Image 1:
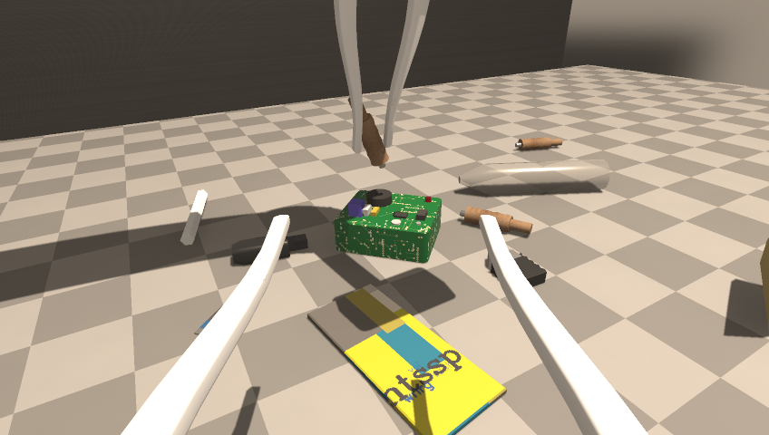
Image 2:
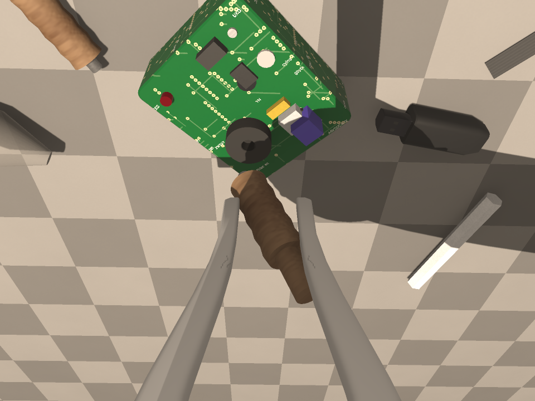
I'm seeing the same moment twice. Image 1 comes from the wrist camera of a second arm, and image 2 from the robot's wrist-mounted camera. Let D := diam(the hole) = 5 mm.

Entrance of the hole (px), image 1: (379, 193)
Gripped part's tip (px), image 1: (382, 166)
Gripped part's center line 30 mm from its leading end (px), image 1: (365, 126)
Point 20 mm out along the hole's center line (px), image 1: (378, 165)
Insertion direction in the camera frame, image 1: [0.02, 0.89, 0.46]
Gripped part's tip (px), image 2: (243, 175)
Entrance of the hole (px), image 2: (248, 146)
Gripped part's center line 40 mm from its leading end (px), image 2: (293, 266)
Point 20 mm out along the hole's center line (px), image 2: (246, 183)
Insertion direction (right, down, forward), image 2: [0.00, -0.71, 0.70]
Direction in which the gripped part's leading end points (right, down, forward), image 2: [-0.37, -0.65, 0.66]
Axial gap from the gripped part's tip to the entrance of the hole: 2.06 cm
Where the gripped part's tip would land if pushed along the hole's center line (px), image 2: (245, 137)
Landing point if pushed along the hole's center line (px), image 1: (383, 195)
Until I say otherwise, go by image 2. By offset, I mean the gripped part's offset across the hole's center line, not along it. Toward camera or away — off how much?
3.9 mm toward the camera.
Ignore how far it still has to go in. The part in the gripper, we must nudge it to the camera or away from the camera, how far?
Away from the camera, 3.9 mm.
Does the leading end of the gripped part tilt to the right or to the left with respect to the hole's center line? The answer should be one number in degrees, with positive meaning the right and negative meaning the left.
-21.7
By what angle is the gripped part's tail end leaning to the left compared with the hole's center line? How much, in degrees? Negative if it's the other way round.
-21.7
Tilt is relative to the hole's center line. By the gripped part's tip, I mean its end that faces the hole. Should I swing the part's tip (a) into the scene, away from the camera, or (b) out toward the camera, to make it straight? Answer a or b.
b
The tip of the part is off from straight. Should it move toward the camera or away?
toward
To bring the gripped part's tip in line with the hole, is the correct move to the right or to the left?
Right
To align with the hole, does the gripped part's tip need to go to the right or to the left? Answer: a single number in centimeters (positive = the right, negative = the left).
+0.11
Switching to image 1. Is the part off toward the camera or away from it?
toward
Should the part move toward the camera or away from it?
away
